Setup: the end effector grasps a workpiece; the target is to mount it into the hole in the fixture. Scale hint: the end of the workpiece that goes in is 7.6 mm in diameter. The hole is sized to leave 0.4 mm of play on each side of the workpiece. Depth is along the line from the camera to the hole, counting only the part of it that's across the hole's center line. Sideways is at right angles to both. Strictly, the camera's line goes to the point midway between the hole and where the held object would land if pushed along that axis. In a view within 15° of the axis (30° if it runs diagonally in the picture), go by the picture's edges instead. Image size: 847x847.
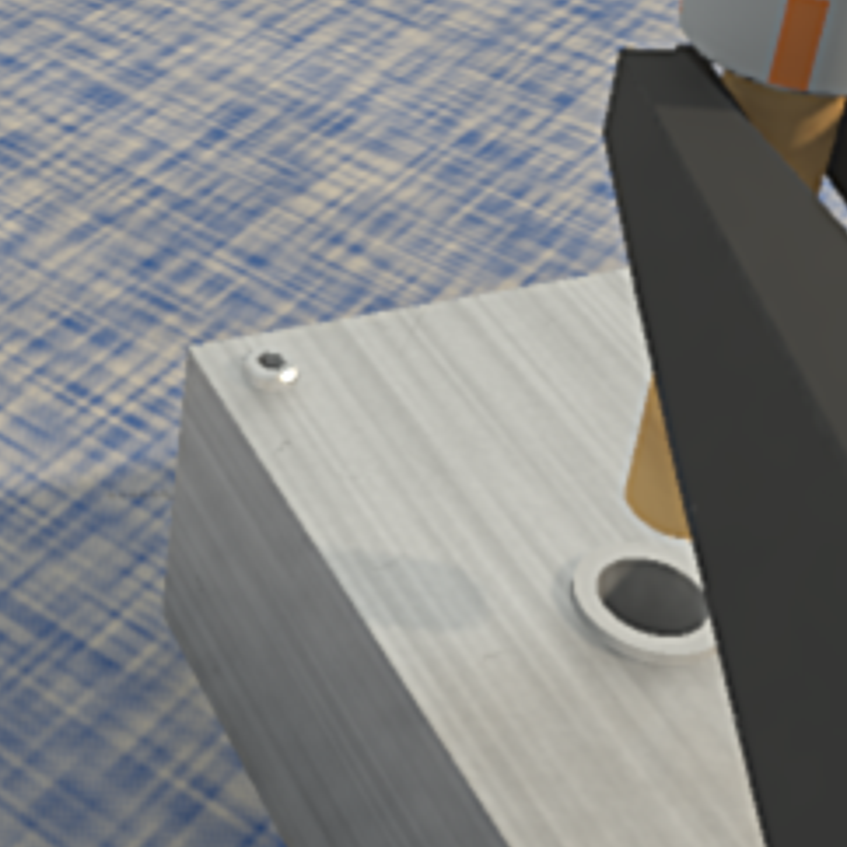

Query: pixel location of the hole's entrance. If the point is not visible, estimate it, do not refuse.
(652,596)
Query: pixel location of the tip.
(676,508)
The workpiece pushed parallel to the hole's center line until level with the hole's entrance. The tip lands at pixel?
(651,610)
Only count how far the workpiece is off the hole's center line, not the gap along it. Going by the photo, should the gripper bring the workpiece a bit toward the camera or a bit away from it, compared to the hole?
A bit away from the camera, 1.5 mm.
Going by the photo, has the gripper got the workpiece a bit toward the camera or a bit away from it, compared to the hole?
A bit toward the camera, 1.5 mm.
